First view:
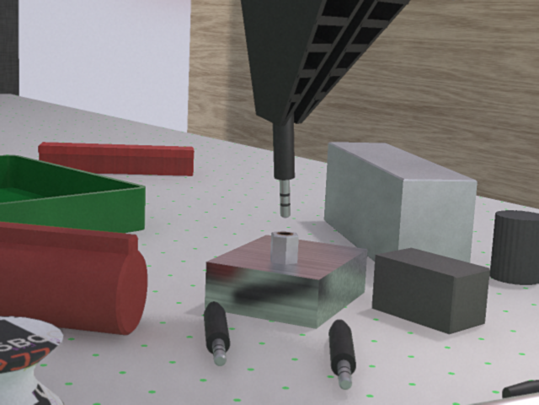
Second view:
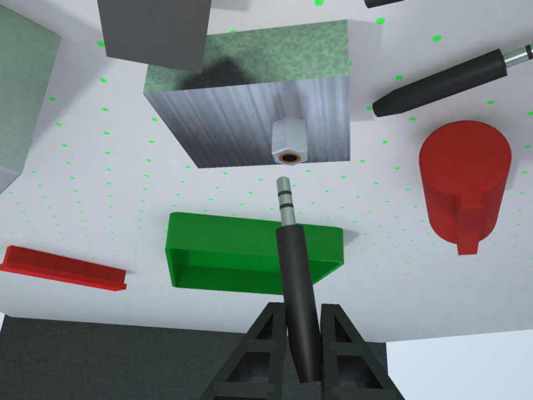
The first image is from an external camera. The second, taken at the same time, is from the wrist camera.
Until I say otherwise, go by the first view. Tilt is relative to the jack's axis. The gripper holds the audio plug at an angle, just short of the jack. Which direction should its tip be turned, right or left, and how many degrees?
Left, 4 degrees
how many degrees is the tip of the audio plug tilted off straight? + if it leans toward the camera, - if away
-8°
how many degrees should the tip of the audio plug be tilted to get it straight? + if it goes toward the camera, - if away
+8°
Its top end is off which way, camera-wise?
Toward the camera.
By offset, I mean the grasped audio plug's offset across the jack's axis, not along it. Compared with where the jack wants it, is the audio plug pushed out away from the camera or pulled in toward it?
Pushed out
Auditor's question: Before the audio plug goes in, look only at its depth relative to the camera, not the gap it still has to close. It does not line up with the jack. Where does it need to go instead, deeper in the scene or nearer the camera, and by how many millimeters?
Nearer the camera, 2.1 mm
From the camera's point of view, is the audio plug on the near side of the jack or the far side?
The far side.
